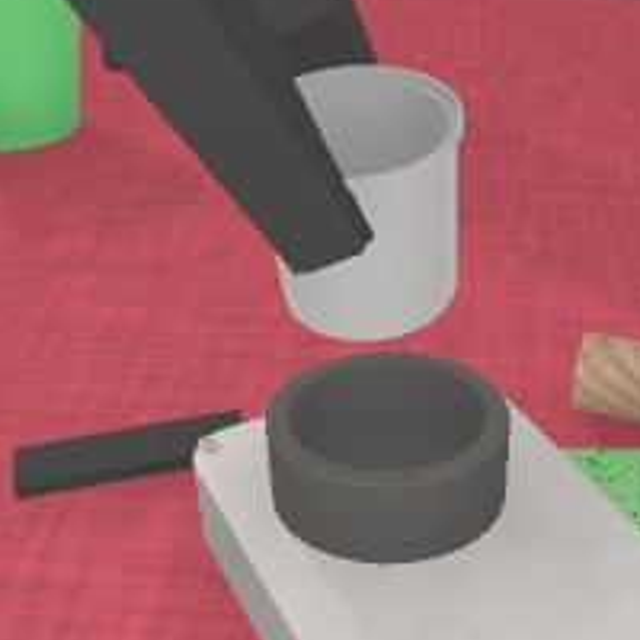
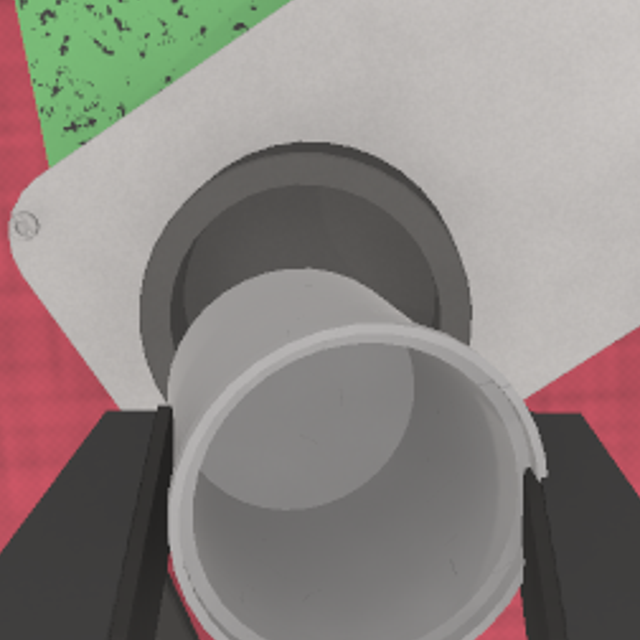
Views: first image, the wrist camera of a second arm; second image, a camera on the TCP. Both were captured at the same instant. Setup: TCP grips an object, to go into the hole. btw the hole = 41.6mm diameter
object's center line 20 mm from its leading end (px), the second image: [327, 448]
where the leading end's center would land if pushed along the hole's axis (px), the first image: [374, 411]
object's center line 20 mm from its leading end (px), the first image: [360, 201]
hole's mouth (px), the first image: [387, 412]

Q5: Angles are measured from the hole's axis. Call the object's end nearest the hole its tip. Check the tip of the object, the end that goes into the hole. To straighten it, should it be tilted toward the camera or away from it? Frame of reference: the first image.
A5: Toward the camera

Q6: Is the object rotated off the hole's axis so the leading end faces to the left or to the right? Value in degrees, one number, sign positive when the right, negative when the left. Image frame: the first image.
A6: 4
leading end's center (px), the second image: [296, 393]
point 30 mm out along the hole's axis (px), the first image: [385, 284]
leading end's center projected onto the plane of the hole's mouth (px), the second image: [306, 337]

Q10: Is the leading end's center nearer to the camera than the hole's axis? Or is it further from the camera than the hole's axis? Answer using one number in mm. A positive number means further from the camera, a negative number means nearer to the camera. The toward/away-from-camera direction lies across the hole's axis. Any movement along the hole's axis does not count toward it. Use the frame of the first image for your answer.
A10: 0.2
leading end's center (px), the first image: [370, 283]
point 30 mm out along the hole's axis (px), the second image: [294, 372]
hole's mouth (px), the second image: [305, 319]

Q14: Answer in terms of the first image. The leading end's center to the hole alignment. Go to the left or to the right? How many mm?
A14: 2.8 mm right

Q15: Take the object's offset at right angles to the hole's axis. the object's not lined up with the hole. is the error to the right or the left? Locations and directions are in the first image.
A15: to the left
